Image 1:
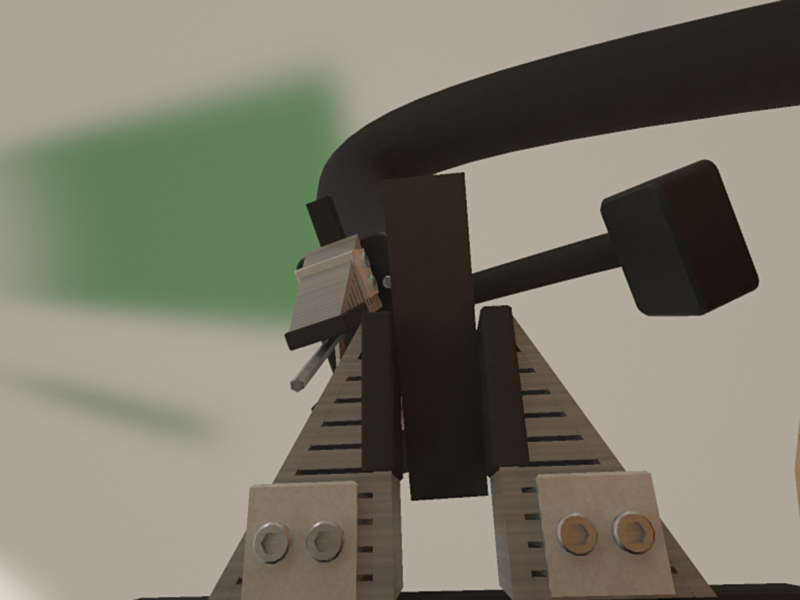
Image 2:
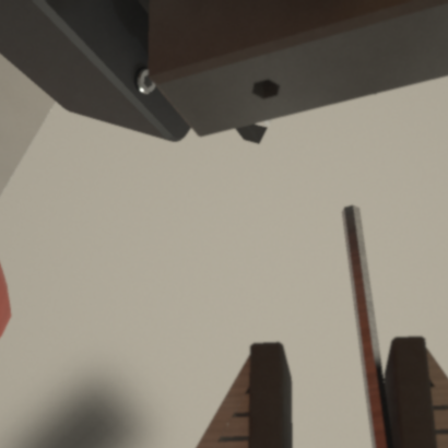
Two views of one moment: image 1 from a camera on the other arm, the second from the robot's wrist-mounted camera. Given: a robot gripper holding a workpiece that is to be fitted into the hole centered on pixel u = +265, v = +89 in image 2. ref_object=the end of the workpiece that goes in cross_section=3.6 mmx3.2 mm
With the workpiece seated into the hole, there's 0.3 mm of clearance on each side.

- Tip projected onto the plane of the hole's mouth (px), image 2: (348, 189)
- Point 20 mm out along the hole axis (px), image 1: (437, 376)
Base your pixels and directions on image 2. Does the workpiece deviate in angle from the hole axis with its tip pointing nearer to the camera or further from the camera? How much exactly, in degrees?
Further, 3.2°
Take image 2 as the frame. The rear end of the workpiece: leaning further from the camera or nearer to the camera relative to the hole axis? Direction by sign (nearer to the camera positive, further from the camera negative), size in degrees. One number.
3.2
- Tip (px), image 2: (350, 209)
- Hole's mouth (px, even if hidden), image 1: (441, 400)
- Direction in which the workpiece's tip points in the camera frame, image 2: [-0.09, -0.94, 0.33]
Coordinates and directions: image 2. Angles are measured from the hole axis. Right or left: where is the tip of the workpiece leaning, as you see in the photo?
left
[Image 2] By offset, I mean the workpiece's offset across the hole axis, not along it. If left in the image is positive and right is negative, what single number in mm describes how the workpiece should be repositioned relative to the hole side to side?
+13 mm
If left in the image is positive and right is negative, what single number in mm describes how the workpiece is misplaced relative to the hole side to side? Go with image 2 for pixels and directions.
-13 mm
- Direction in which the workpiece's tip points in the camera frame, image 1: [-0.07, 0.17, -0.98]
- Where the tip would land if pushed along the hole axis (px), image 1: (292, 391)
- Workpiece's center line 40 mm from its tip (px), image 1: (331, 342)
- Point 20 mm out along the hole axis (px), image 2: (271, 213)
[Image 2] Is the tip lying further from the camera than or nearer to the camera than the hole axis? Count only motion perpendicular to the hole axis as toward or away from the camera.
Further
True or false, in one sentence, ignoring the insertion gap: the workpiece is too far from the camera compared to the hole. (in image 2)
True, it is too far from the camera.
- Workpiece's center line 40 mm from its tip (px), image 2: (378, 412)
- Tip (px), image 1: (296, 385)
